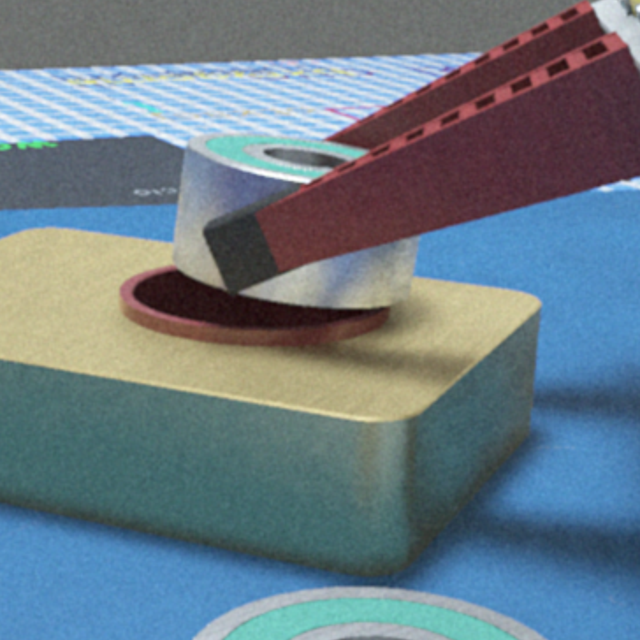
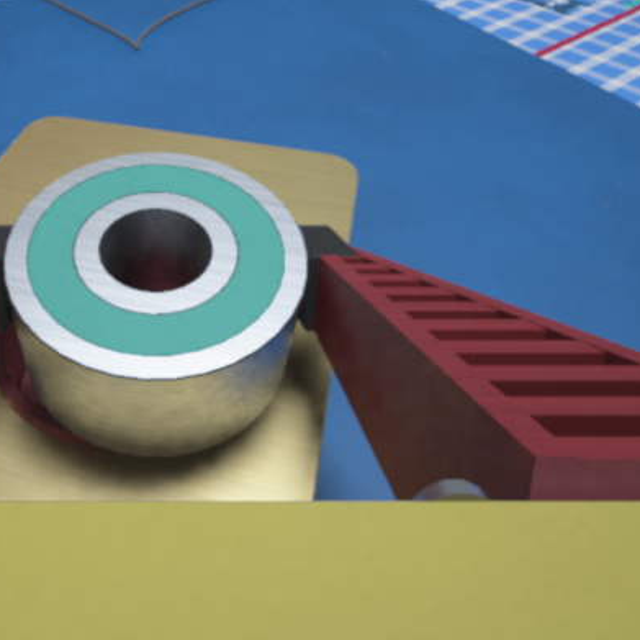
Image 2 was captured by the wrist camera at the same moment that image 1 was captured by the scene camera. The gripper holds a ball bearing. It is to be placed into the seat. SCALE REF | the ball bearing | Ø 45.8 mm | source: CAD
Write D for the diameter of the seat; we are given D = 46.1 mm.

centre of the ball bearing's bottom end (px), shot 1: (291, 273)
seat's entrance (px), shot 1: (254, 292)
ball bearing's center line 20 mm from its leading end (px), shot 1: (306, 169)
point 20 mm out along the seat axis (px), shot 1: (258, 187)
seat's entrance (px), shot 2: (123, 317)
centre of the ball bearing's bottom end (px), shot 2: (155, 333)
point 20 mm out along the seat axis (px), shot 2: (116, 235)
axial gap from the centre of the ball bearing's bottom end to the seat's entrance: 2.6 mm
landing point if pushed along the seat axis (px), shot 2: (156, 342)
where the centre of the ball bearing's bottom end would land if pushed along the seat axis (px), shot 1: (290, 286)

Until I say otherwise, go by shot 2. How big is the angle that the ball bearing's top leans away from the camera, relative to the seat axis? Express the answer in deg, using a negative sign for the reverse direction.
-6

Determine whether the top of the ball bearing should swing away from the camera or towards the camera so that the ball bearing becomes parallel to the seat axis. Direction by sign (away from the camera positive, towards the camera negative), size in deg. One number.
6

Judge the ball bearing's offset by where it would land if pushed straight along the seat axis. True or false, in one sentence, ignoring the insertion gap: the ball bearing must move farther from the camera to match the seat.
True, it must move farther from the camera.

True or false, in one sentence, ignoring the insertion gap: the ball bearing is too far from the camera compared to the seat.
False, it is not too far from the camera.

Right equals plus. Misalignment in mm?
5.7 mm

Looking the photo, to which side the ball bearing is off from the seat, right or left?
Right
